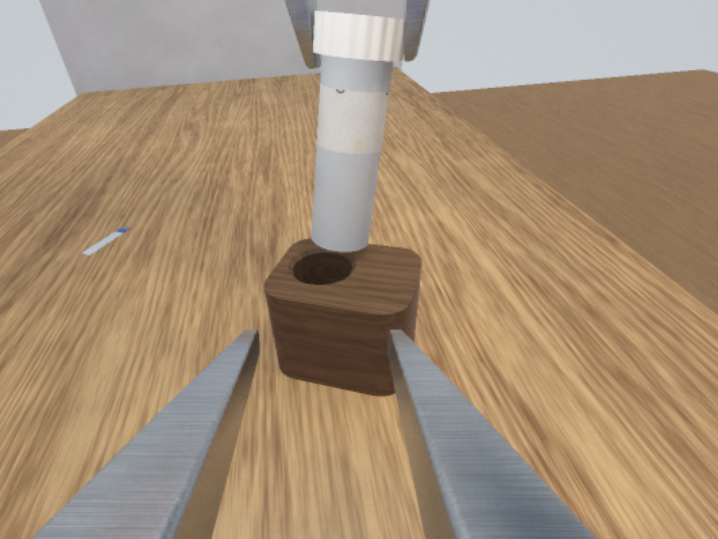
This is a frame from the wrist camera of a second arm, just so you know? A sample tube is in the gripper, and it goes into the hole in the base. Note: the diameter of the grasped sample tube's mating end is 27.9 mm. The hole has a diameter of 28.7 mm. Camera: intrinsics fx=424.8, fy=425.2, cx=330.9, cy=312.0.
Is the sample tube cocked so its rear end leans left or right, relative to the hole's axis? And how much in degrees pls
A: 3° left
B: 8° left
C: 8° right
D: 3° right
C

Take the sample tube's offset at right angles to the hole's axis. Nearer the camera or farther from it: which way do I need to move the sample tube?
Nearer the camera.

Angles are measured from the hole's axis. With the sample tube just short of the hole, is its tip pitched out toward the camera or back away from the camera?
Out toward the camera

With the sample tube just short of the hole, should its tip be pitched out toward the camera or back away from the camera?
Back away from the camera

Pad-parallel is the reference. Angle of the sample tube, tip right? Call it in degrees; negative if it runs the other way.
-9

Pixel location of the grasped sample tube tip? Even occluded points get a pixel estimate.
x=339, y=240

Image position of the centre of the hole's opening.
x=322, y=264

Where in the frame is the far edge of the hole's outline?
x=321, y=249

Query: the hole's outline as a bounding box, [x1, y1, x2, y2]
[292, 249, 351, 282]

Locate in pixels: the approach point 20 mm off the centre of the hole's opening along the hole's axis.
x=319, y=227

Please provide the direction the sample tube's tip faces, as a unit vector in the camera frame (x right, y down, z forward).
[-0.08, 0.82, 0.56]

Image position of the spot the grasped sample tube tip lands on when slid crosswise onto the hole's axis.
x=321, y=254

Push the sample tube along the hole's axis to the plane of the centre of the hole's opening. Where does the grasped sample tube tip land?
x=340, y=251

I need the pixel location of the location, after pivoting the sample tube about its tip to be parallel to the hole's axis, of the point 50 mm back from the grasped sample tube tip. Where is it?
x=334, y=135

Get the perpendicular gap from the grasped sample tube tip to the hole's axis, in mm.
14.7 mm

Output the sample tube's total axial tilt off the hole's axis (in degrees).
9°
